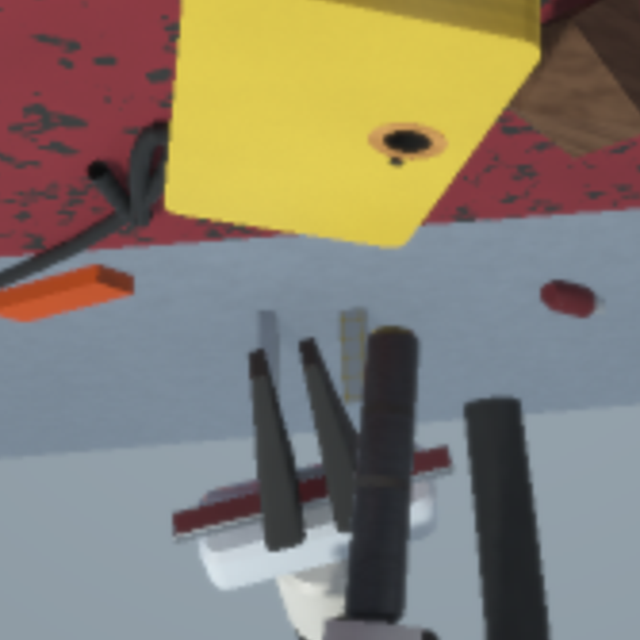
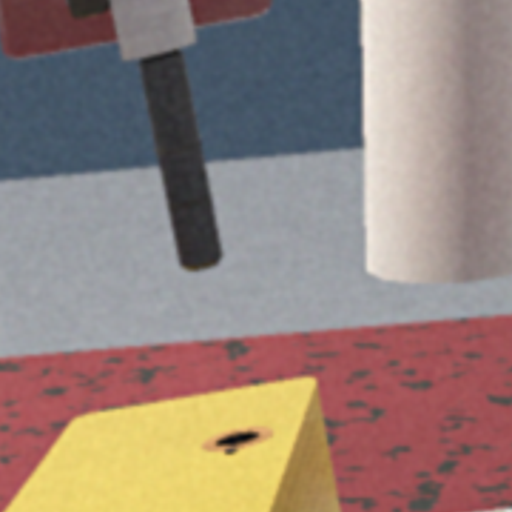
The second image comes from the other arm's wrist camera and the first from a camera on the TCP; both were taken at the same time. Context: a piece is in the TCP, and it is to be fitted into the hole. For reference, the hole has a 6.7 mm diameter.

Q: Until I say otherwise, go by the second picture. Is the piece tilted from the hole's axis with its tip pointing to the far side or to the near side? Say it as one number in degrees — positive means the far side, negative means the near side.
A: 0

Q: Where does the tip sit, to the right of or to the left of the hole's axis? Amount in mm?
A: 0.0 mm
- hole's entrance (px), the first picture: (407, 141)
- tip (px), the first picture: (394, 331)
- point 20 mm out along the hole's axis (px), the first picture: (397, 285)
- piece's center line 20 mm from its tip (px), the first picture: (381, 515)
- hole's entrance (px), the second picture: (237, 439)
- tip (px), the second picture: (202, 267)
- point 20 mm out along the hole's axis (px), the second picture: (210, 306)
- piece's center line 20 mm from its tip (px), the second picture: (174, 124)
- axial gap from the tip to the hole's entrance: 25.6 mm
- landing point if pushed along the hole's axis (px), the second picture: (237, 439)
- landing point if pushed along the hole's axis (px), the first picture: (407, 141)
